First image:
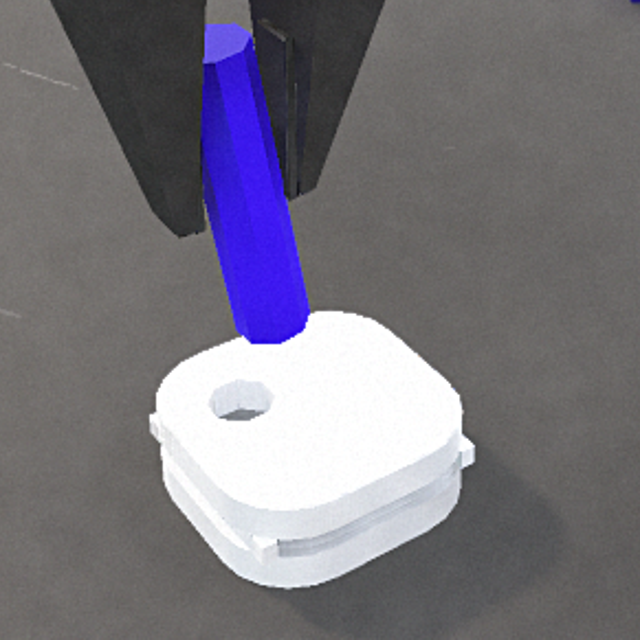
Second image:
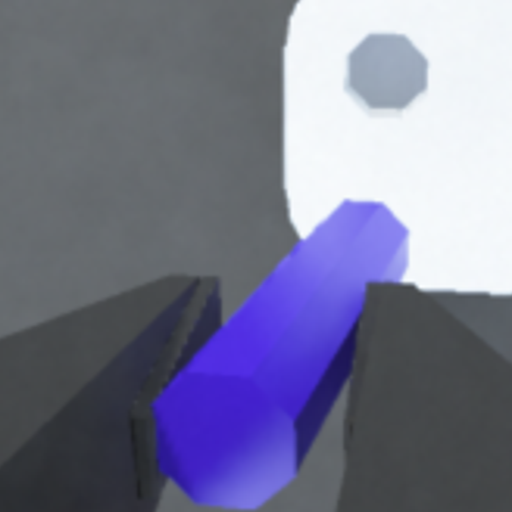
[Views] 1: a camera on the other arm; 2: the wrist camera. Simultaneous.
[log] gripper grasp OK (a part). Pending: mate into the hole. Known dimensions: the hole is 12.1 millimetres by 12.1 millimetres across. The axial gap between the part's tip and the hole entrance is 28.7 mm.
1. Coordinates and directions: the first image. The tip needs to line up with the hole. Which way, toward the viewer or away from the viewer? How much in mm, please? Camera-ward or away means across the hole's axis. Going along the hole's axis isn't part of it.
away, 15.4 mm
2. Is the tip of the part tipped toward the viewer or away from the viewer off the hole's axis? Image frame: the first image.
away
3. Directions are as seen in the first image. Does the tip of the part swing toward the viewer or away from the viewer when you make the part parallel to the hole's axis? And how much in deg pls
toward, 3°
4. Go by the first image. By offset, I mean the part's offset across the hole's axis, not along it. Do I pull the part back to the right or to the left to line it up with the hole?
left
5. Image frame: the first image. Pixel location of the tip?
[273, 322]
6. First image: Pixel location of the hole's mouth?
[241, 400]
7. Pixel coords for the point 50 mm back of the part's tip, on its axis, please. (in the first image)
[216, 73]
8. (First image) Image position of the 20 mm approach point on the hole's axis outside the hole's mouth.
[235, 313]
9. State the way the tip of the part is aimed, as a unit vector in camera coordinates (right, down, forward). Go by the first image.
[0.09, 0.83, 0.54]
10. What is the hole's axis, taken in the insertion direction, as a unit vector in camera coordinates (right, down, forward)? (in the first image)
[-0.03, 0.88, 0.48]
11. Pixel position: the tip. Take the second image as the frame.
[363, 245]
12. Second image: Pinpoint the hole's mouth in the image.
[386, 76]
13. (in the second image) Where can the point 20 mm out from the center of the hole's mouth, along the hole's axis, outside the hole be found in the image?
[379, 100]
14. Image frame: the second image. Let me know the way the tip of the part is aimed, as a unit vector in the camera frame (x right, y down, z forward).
[0.14, -0.38, 0.92]
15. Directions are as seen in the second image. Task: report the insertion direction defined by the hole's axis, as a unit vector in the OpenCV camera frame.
[0.00, -0.40, 0.92]
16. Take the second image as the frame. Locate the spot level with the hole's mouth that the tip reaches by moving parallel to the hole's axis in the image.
[374, 188]
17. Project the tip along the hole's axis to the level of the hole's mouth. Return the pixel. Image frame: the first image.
[281, 450]
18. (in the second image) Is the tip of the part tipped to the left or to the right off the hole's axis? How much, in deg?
right, 8°
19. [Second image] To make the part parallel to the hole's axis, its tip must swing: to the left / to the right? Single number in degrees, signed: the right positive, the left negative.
-8
